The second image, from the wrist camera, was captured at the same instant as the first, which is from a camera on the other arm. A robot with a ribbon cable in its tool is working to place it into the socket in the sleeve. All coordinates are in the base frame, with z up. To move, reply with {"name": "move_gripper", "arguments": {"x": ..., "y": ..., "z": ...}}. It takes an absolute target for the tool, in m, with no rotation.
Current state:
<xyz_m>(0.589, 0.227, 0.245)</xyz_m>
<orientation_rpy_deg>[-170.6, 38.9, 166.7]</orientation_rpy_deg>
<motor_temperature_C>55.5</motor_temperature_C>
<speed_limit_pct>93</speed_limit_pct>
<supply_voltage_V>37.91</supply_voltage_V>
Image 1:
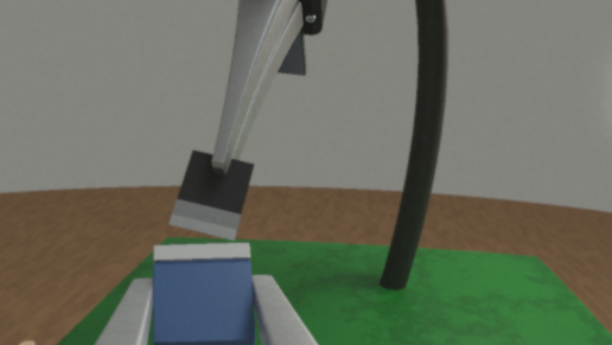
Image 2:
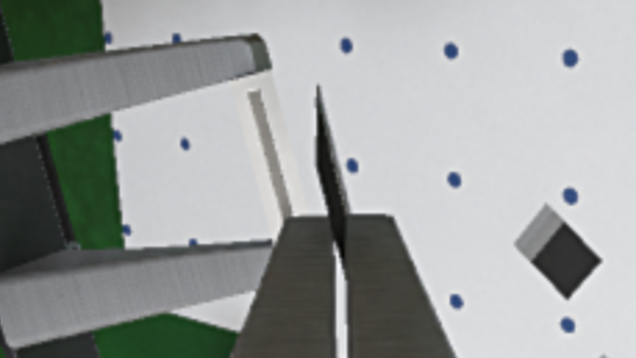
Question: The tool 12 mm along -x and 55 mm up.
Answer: {"name": "move_gripper", "arguments": {"x": 0.577, "y": 0.227, "z": 0.300}}
